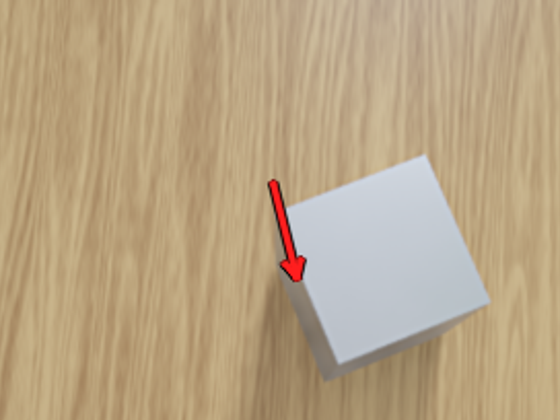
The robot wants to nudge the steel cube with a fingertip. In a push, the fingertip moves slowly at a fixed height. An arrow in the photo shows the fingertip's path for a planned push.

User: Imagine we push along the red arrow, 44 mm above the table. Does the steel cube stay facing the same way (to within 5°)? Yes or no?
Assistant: No

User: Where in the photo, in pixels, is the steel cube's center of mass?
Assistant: [369, 280]

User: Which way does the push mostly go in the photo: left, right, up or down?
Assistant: down
